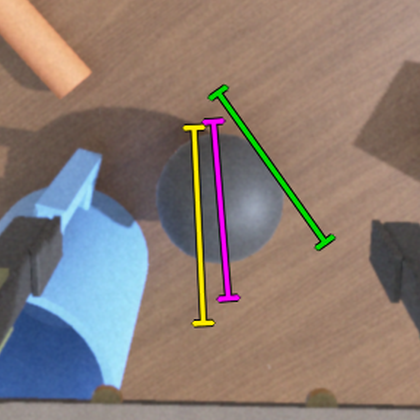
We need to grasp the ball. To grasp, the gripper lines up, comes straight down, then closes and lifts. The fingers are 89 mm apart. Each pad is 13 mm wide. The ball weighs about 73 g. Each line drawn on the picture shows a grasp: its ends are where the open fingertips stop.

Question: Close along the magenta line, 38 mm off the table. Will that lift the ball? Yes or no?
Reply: Yes
